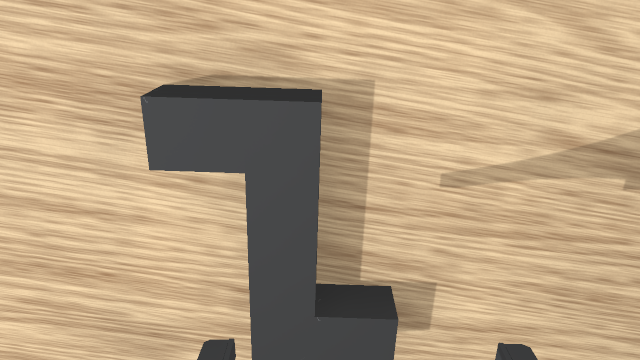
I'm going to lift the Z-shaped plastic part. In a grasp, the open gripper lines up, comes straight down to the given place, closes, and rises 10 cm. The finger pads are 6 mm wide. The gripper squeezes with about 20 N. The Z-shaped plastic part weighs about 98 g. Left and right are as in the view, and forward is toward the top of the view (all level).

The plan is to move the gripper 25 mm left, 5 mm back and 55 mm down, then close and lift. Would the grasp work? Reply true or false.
false

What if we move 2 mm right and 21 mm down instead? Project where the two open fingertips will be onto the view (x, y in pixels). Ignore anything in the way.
(256, 295) and (477, 298)

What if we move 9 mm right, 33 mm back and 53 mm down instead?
(291, 314) and (457, 317)

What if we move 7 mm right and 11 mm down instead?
(268, 318) and (507, 322)

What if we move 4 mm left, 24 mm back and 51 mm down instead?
(256, 297) and (428, 300)
